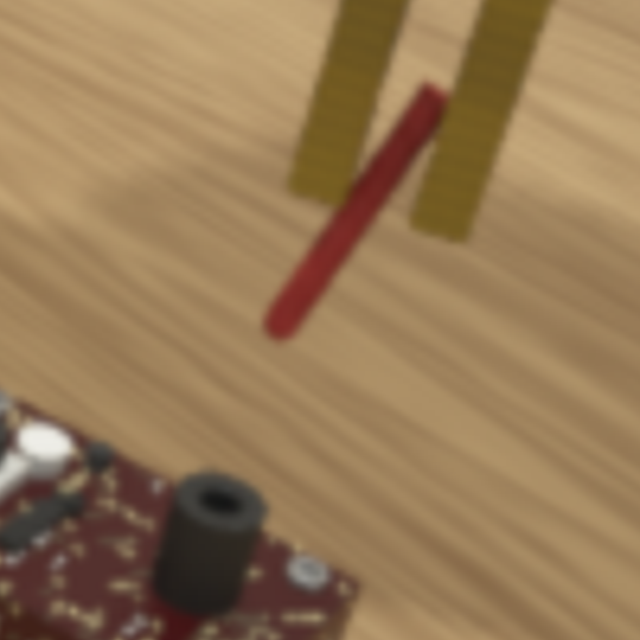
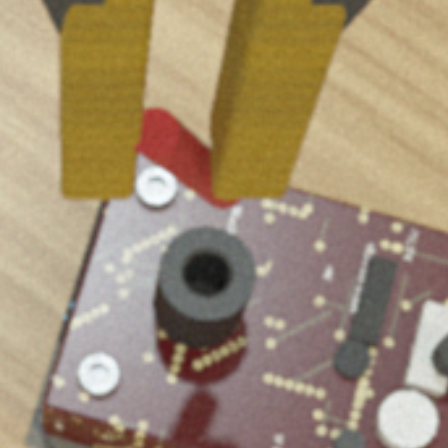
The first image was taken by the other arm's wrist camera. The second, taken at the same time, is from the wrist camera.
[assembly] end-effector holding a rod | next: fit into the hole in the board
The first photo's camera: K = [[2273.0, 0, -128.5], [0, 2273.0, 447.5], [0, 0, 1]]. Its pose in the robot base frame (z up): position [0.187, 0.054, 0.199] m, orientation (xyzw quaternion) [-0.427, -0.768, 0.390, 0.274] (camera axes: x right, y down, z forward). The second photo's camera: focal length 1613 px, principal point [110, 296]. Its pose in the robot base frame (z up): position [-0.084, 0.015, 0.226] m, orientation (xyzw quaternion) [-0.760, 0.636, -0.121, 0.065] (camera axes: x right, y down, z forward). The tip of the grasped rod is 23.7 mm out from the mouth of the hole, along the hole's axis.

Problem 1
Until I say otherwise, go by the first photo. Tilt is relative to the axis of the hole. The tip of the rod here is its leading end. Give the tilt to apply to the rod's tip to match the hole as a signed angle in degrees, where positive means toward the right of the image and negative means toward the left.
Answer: +16°

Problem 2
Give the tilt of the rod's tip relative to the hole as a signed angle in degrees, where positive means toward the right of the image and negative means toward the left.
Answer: -16°

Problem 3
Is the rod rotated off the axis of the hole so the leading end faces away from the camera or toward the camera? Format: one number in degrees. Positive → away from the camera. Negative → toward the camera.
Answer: -10

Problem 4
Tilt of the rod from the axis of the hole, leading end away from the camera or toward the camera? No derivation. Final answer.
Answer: toward

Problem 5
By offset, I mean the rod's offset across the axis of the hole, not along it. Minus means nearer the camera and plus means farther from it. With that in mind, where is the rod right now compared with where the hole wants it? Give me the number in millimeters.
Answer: -1 mm

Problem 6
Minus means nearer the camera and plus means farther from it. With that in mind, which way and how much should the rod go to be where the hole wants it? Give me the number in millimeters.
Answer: +1 mm
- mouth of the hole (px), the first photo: [221, 500]
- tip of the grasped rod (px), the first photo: [271, 337]
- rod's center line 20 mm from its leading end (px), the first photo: [372, 190]
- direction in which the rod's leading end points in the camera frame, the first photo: [-0.46, 0.76, 0.45]
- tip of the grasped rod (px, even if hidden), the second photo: [226, 191]
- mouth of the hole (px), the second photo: [207, 272]
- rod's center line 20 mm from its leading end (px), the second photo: [185, 158]
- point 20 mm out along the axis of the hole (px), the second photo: [224, 215]
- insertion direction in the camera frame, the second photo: [-0.03, 0.28, 0.96]
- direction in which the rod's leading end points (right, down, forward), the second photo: [0.25, 0.08, 0.97]
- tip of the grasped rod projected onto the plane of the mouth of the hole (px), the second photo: [206, 262]
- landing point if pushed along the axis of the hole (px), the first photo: [219, 505]
